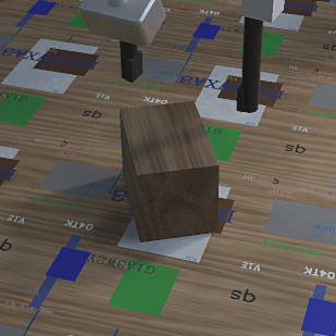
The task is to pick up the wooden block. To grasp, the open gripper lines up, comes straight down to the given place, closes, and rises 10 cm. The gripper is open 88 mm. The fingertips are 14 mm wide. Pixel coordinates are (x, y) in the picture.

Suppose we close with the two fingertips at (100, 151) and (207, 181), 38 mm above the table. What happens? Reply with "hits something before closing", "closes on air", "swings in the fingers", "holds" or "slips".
hits something before closing
